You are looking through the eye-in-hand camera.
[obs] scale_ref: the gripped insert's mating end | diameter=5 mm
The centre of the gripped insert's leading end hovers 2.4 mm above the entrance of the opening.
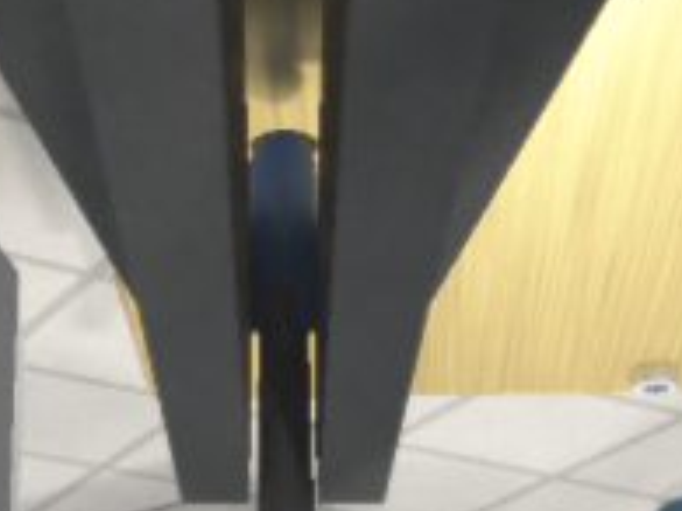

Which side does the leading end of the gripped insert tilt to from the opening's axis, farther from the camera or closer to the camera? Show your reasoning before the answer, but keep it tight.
If it were straight, the gripped insert would be seen about 61° from end-on
It's seen about 75° from end-on
Its rear end leans 75 - 61 = 14° farther from the camera, so its leading end points closer to the camera
Final answer: closer

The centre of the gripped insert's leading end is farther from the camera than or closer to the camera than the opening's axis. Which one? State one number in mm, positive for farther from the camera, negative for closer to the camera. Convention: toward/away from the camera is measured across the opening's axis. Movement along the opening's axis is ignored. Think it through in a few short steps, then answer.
Leading end at [281, 136], opening at [284, 146]
Gap along the axis ≈ 2.4 mm
Pushed straight in, it lands at [281, 108]
Its miss has a component of 37.9 px closer to the camera
Scale that way ≈ 6.44 px/mm
Offset = 37.9 / 6.44 = 5.9 mm
Final answer: -5.9

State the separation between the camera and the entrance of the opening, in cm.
15.6 cm

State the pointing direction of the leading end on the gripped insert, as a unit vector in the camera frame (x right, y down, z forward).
[-0.01, -0.99, 0.16]

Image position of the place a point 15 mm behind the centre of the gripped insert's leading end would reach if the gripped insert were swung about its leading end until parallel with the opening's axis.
[281, 322]

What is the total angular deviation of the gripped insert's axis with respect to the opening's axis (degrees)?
14
